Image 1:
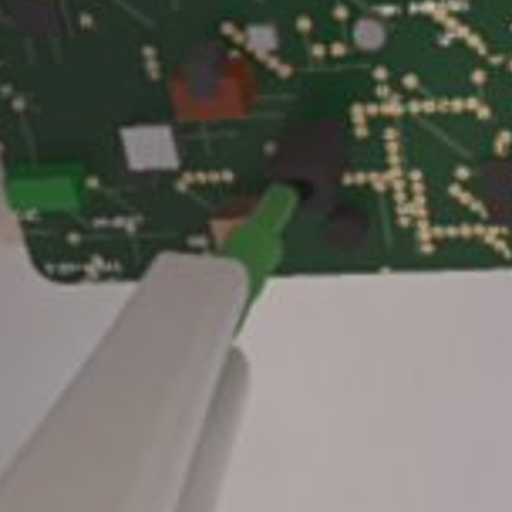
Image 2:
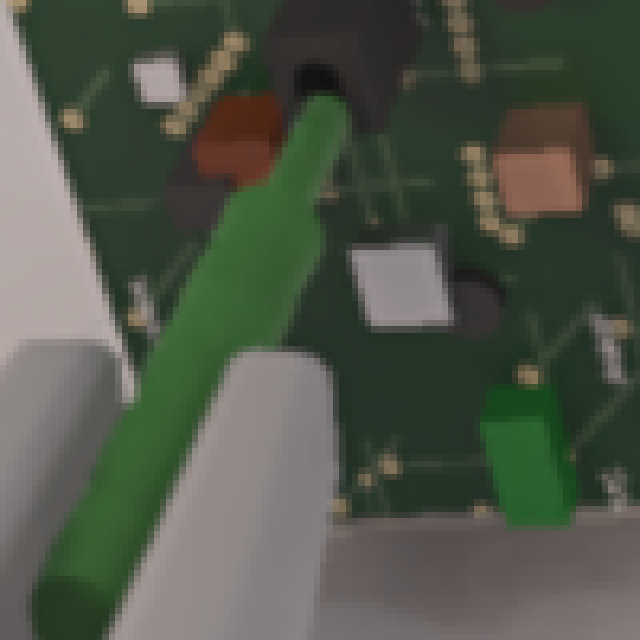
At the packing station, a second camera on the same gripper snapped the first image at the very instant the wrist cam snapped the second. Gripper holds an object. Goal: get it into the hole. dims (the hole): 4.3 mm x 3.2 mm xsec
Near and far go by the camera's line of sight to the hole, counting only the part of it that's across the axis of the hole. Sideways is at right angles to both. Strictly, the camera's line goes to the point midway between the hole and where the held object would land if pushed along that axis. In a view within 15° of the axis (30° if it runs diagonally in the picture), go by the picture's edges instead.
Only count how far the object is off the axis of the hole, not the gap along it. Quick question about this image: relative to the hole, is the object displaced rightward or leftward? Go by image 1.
It's displaced leftward.
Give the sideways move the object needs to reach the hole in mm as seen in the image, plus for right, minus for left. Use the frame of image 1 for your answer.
+1.4 mm
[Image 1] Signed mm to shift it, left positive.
-1.4 mm
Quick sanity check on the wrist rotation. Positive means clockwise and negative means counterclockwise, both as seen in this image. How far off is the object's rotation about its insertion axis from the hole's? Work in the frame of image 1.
11.8°
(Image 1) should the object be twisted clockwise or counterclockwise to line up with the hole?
counterclockwise
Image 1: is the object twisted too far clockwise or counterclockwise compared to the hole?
clockwise
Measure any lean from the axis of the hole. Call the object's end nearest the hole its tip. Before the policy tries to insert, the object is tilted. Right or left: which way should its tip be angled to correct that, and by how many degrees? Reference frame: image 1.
Left, 3.4 degrees
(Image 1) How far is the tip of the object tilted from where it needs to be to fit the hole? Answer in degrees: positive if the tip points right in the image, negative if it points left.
+3.4°
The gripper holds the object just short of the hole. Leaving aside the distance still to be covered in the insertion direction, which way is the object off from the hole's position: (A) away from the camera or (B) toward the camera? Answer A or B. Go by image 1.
A
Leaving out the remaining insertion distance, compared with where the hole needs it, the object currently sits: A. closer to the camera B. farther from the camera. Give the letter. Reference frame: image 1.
B
